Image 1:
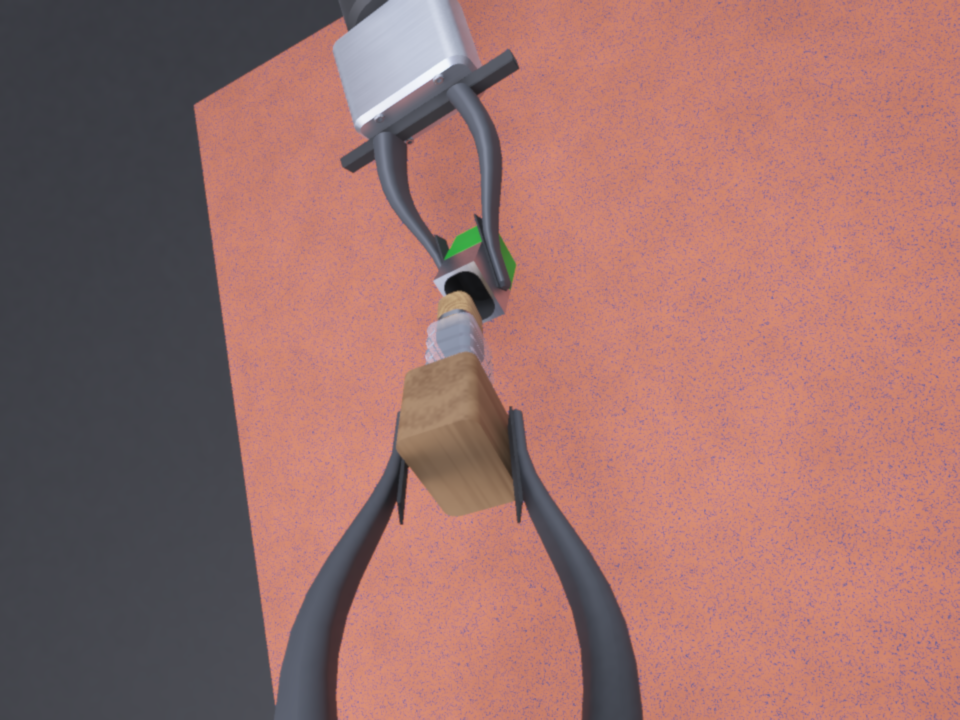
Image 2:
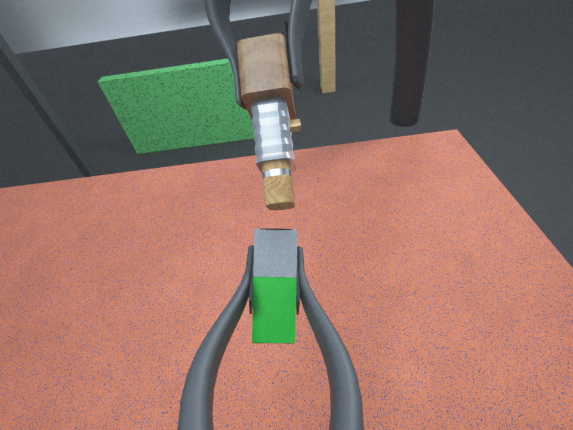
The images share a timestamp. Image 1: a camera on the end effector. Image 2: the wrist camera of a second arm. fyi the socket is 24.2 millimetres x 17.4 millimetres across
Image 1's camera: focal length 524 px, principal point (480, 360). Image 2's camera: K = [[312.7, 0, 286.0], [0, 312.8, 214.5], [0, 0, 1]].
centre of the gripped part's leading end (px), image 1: (460, 313)
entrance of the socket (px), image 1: (469, 297)
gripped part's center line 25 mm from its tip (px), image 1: (460, 350)
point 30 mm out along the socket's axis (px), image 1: (456, 333)
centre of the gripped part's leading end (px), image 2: (281, 206)
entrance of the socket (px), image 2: (276, 229)
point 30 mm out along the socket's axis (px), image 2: (277, 170)
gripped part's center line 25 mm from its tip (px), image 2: (276, 160)
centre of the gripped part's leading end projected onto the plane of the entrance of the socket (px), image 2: (280, 229)
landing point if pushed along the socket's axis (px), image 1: (465, 300)
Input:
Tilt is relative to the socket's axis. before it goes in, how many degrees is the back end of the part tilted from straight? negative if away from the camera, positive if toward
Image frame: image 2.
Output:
-9°
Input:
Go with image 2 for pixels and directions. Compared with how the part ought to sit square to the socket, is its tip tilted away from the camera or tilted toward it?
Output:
Toward it
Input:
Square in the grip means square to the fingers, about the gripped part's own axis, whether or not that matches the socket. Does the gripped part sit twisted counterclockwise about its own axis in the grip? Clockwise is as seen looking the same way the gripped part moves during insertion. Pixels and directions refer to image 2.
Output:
yes
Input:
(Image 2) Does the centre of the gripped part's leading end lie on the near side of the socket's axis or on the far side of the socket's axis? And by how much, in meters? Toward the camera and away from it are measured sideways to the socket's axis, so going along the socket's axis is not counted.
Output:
0.000 m
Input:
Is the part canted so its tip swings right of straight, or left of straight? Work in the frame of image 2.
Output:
Right
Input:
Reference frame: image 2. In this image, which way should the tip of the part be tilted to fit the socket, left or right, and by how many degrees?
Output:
Left, 7 degrees
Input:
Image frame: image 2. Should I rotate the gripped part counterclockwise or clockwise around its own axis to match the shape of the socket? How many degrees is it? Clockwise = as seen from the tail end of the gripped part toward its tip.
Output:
counterclockwise, 8°
